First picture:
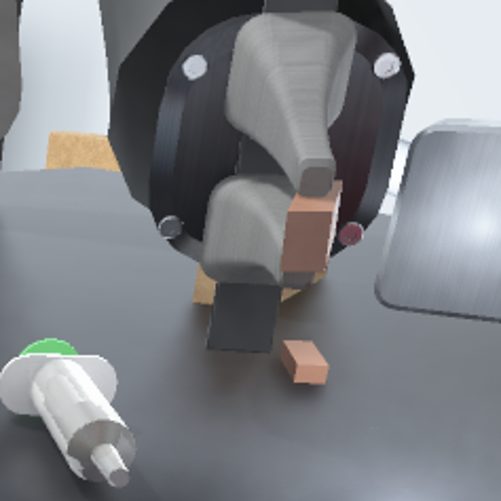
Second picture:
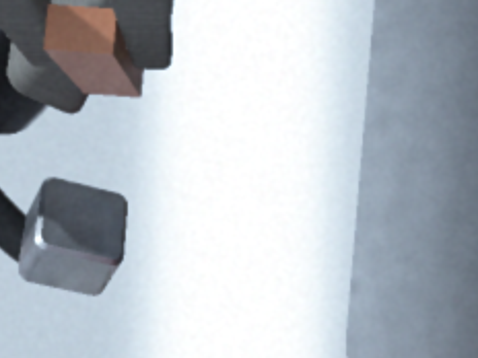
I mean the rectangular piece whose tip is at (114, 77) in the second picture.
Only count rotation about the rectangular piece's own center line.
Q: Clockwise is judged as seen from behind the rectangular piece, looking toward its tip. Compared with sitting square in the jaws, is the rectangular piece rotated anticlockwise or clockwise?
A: clockwise
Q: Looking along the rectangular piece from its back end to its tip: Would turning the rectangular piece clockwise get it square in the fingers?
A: no
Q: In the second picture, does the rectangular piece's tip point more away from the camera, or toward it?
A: away
